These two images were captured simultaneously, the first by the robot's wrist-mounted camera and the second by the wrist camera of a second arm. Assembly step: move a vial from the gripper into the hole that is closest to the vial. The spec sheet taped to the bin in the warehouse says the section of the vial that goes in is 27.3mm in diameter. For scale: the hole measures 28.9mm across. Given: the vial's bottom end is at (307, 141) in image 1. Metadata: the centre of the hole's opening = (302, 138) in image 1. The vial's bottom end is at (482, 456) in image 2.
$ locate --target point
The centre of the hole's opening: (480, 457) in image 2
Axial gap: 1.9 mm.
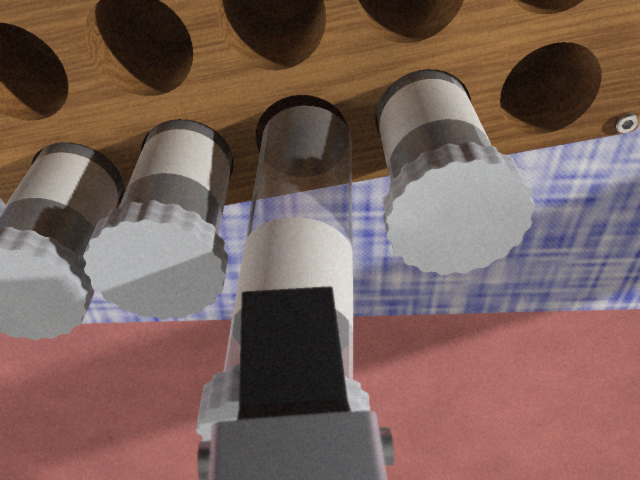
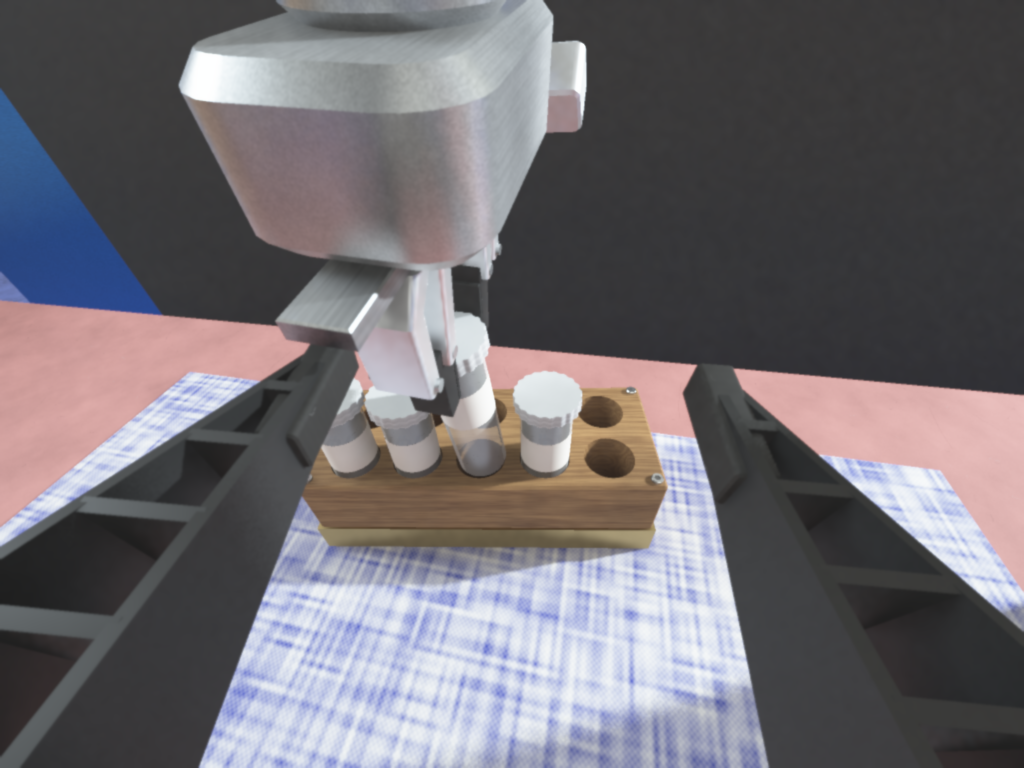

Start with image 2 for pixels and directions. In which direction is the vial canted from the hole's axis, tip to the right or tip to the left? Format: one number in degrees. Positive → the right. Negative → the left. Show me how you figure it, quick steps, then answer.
Tip at (482, 456)
50 mm back along its center line: (465, 401)
If it were straight, that would be at (475, 393)
The difference has a component of 10.4 px to the left
At about 2.04 px/mm, that's 10.4 / 2.04 = 5.1 mm
Its tail end leans asin(5.1 / 50) = 6° that way, so its tip points to the right
=> 6
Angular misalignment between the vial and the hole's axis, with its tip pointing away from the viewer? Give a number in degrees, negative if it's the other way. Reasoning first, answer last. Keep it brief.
Tip at (482, 456)
50 mm back along its center line: (465, 401)
If it were straight, that would be at (475, 393)
The difference has a component of 6.8 px toward the viewer
At about 1.39 px/mm, that's 6.8 / 1.39 = 4.9 mm
Its tail end leans asin(4.9 / 50) = 6° that way, so its tip points away from the viewer
=> 6
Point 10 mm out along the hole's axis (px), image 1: (302, 155)
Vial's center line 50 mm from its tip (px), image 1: (296, 269)
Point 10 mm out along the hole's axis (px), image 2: (479, 446)
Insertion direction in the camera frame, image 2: [0.04, 0.73, 0.68]
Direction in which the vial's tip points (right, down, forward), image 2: [0.12, 0.65, 0.75]
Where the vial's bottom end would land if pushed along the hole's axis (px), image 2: (483, 458)
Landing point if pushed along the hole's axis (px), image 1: (307, 138)
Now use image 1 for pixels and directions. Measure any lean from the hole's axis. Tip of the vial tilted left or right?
Right
